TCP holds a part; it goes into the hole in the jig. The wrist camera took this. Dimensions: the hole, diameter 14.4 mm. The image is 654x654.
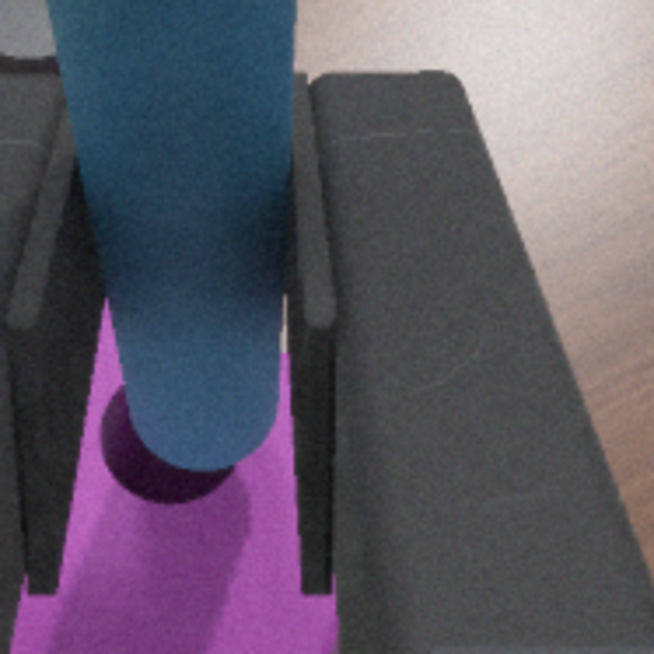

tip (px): [203, 397]
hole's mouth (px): [171, 433]
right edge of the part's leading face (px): [278, 389]
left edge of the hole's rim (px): [99, 441]
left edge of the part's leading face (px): [128, 405]
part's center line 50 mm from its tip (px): [182, 122]
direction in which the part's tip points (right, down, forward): [0.03, 0.49, 0.87]
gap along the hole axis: 10.3 mm
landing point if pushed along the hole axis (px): [206, 434]
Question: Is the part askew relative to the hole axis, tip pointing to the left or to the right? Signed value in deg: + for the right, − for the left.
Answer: 0
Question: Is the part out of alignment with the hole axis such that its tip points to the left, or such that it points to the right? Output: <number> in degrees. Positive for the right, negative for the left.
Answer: 0
